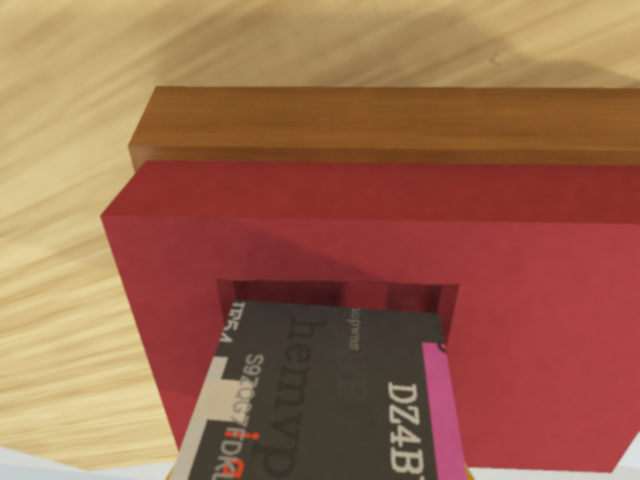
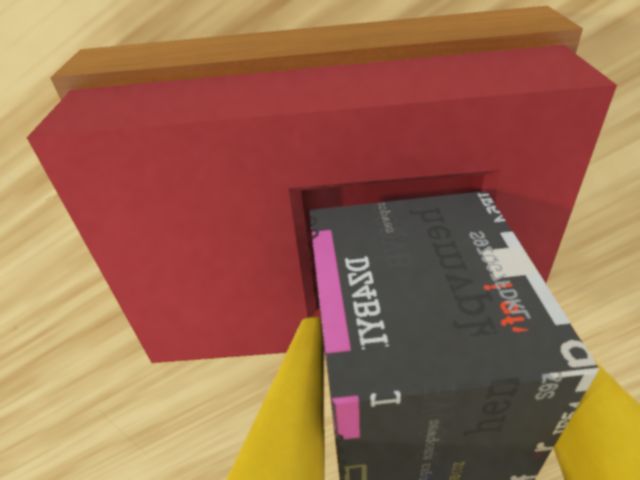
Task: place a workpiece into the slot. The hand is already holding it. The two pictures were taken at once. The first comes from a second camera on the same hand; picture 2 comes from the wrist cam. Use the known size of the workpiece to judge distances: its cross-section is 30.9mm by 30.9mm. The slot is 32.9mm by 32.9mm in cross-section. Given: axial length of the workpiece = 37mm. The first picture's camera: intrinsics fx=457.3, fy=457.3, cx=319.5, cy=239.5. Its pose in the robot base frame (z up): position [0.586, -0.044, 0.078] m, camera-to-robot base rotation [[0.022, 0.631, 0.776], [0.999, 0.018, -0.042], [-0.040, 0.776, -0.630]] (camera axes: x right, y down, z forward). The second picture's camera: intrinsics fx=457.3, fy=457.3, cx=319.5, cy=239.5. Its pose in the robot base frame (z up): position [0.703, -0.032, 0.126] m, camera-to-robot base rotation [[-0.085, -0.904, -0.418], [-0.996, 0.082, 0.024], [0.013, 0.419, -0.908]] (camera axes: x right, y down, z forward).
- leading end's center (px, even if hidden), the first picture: (333, 371)
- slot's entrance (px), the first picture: (335, 362)
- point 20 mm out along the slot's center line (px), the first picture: (332, 476)
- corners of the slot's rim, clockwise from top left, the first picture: (230, 288), (444, 293), (419, 421), (250, 416)
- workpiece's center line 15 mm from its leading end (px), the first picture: (326, 455)
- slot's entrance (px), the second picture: (391, 256)
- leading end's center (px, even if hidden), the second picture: (394, 263)
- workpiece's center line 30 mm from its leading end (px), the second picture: (437, 403)
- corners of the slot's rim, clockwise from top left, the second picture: (300, 196), (488, 180), (464, 304), (316, 316)
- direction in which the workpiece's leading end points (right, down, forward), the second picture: [-0.09, -0.65, 0.76]
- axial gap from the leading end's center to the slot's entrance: 1.9 mm
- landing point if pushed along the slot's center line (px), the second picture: (393, 256)
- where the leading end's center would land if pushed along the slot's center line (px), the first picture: (333, 362)
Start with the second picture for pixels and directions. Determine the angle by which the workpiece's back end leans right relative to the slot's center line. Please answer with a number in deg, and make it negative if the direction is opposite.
2.8
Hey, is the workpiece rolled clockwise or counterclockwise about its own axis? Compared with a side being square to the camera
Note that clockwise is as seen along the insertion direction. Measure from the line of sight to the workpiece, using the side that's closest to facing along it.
clockwise
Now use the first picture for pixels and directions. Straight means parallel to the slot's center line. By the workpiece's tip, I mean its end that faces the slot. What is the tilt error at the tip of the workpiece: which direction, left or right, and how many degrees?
Right, 2.8°
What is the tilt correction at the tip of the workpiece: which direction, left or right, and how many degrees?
Left, 2.8°
